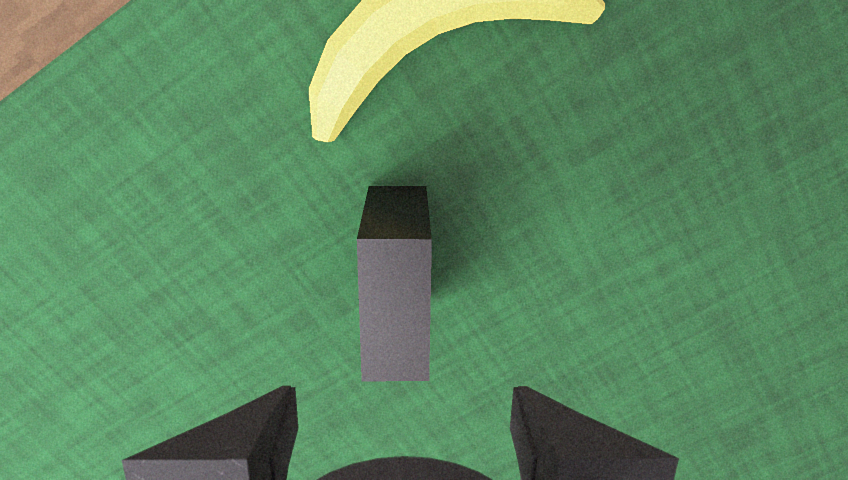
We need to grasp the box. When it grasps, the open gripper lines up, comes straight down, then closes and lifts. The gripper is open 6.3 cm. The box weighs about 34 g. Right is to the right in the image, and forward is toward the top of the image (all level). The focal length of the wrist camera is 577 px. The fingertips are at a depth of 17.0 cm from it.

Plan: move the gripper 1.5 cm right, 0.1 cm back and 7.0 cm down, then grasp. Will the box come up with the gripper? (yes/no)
no
